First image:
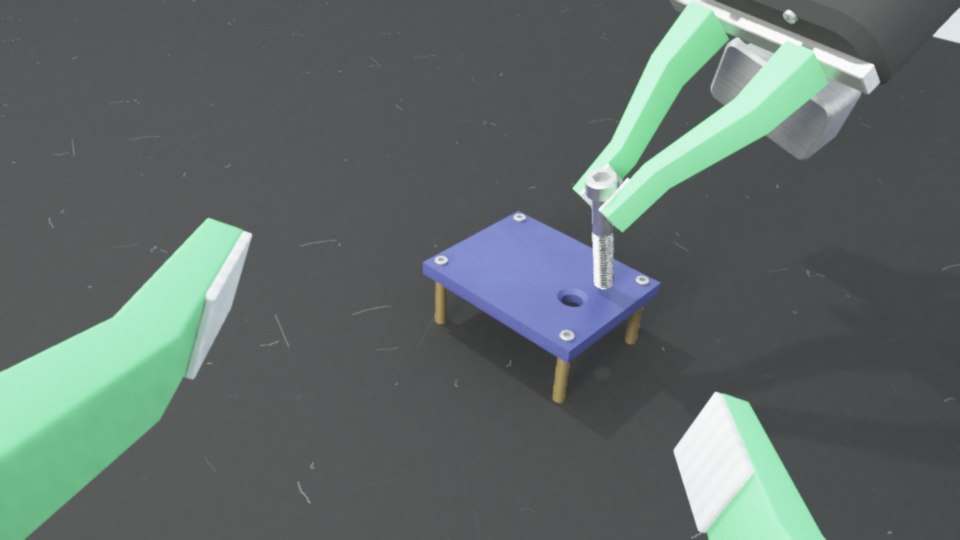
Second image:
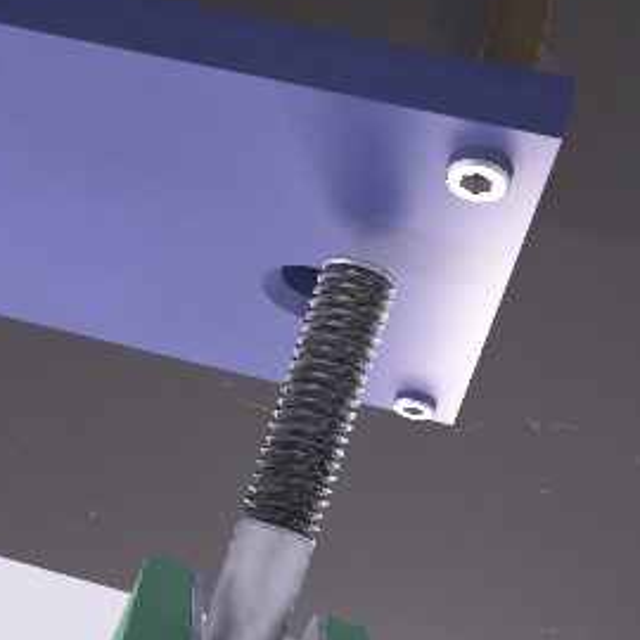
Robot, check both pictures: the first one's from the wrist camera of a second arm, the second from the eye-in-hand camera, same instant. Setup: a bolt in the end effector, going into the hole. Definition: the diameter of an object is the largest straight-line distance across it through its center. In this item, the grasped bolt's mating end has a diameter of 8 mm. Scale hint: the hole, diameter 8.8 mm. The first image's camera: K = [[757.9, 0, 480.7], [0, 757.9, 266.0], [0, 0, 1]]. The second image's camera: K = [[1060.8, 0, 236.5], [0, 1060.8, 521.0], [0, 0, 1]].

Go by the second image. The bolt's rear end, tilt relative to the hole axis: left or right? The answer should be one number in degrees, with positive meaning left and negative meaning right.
1.9
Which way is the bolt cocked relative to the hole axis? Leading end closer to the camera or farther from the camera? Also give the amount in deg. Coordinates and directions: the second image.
10.3° closer
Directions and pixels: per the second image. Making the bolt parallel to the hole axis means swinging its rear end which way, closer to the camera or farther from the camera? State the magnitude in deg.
10.3° closer
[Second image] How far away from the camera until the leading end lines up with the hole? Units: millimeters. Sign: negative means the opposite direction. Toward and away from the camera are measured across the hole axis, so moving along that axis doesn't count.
13.7
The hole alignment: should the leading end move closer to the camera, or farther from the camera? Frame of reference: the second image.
farther
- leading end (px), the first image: [603, 282]
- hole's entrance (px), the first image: [572, 297]
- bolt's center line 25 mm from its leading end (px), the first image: [602, 234]
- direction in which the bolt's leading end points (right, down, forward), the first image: [0.12, 0.75, 0.64]
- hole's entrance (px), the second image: [315, 296]
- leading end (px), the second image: [360, 272]
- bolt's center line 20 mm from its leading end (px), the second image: [298, 465]
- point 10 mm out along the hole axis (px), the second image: [291, 376]
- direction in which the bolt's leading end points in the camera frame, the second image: [0.31, -0.95, 0.07]
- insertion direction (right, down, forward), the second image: [0.28, -0.93, 0.25]
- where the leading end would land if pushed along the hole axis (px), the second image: [369, 243]
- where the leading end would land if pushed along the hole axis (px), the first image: [602, 289]
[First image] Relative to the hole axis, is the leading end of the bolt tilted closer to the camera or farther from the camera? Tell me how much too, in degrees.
7.0° farther
